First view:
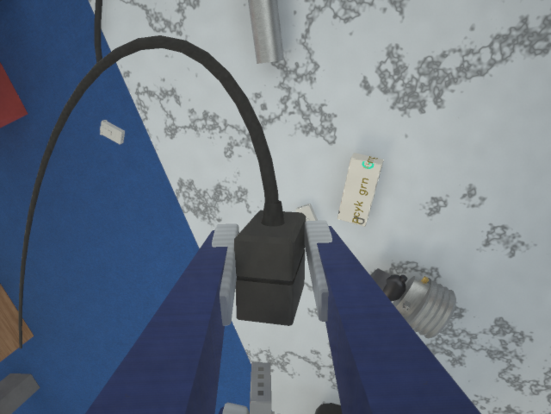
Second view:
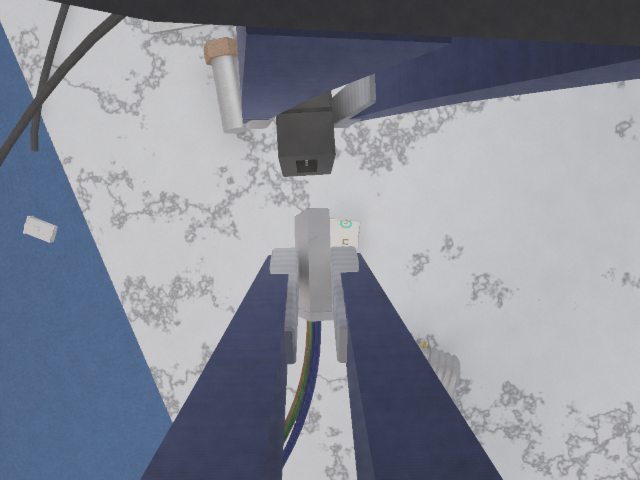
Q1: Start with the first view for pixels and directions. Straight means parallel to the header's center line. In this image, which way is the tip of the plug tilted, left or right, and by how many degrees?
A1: Right, 2 degrees
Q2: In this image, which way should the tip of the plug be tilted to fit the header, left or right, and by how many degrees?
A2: Left, 2 degrees
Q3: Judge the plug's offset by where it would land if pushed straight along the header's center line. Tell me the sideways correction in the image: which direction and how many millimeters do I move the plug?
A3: Right, 4 mm
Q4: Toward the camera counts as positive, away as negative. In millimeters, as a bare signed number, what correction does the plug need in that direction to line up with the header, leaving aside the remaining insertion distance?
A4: -15
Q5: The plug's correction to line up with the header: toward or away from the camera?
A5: Away
